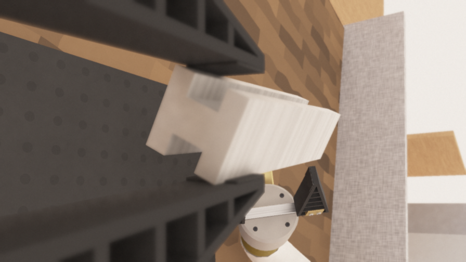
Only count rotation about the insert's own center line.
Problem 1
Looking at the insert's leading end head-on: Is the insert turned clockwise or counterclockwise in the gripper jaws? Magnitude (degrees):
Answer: counterclockwise, 25°
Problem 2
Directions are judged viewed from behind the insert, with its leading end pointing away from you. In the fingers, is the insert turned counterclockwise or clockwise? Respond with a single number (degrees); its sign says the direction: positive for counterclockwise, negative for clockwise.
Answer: -25
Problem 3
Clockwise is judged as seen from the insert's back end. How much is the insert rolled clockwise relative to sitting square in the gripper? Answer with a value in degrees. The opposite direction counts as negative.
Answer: 25
